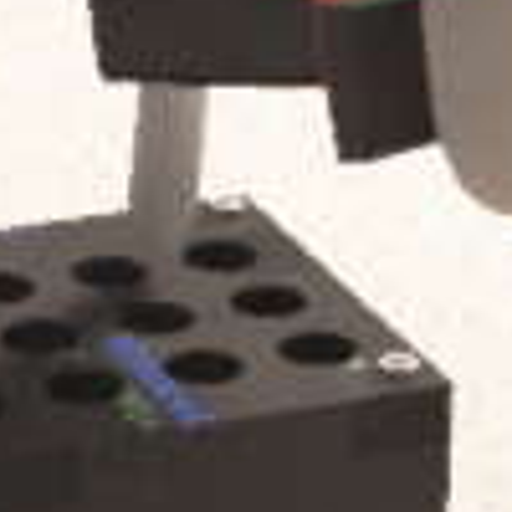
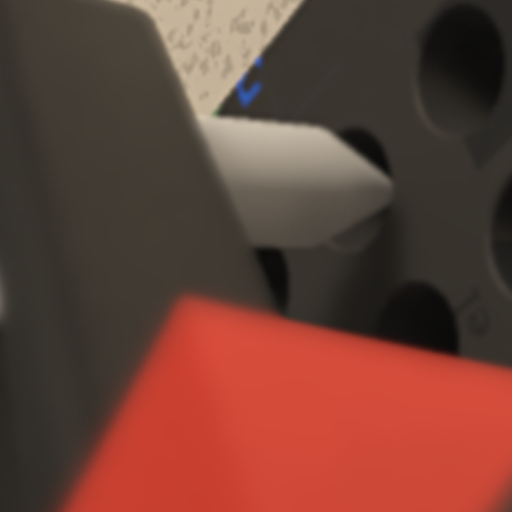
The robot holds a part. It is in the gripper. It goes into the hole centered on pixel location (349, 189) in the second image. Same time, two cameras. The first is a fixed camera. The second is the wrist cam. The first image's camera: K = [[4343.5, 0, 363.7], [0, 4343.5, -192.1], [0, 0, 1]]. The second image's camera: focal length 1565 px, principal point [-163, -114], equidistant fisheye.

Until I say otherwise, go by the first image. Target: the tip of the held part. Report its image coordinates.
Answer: [156, 264]
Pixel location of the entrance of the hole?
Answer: [108, 271]
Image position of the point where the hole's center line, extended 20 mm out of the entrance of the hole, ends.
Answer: [111, 136]
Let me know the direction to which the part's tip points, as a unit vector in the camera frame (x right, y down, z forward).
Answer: [-0.11, 0.94, 0.31]
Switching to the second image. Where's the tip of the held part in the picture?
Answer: [382, 192]
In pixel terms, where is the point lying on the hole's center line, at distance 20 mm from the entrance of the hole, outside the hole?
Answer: [165, 175]
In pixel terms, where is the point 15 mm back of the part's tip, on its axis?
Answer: [251, 183]
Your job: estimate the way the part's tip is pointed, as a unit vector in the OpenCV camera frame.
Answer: [0.90, 0.16, 0.41]
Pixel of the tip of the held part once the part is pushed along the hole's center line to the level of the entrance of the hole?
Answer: [400, 193]
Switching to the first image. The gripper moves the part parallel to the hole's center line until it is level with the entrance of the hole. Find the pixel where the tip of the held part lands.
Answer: [155, 278]
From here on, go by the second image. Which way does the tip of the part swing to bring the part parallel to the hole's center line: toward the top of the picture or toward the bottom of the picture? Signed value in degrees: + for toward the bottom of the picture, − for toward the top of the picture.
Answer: 0
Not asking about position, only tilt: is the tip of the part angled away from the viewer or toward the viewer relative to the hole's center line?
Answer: away
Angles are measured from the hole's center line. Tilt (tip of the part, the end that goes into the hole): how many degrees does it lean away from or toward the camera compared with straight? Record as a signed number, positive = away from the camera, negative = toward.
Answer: 4°
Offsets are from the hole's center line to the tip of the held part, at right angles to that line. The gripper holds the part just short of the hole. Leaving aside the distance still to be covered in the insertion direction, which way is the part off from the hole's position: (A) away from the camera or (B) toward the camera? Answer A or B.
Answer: B
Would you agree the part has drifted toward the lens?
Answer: Yes
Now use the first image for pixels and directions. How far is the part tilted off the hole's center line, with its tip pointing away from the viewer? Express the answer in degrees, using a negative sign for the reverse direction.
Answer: 1
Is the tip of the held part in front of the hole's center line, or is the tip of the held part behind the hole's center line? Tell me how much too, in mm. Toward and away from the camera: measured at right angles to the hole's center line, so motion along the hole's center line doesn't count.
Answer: in front, 2.0 mm
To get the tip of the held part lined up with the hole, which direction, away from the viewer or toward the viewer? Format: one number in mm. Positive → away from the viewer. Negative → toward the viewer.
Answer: 2.0
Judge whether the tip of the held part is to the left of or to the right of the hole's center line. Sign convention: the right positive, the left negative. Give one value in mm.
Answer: 6.6
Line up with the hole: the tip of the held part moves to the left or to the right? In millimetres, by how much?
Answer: left, 6.6 mm
